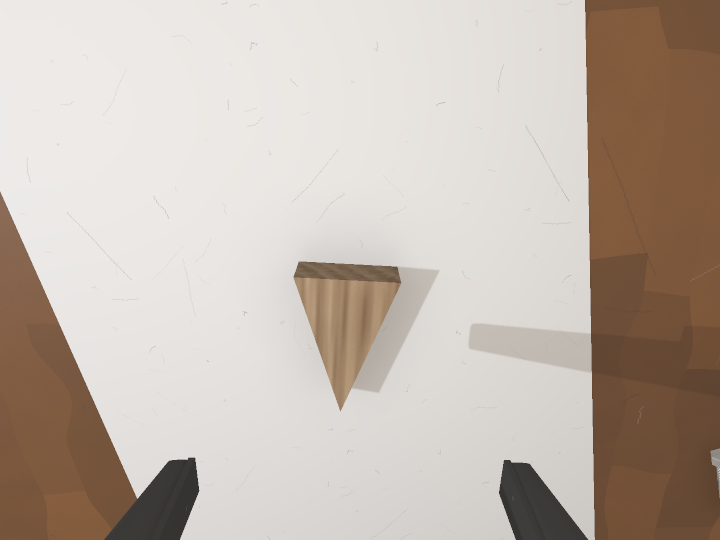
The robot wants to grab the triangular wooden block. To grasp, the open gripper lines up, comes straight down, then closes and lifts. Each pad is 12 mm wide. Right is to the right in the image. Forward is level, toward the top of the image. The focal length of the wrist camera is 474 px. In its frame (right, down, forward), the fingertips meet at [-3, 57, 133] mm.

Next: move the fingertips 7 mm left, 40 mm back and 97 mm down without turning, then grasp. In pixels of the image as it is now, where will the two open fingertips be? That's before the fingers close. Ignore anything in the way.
[252, 392] and [422, 394]

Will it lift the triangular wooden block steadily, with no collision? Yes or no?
Yes

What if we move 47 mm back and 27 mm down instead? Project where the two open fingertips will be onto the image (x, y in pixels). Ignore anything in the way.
[235, 521] and [467, 522]

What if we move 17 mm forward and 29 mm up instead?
[144, 513] and [549, 516]

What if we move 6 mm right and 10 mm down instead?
[228, 447] and [510, 450]

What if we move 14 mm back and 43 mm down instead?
[237, 418] and [464, 420]
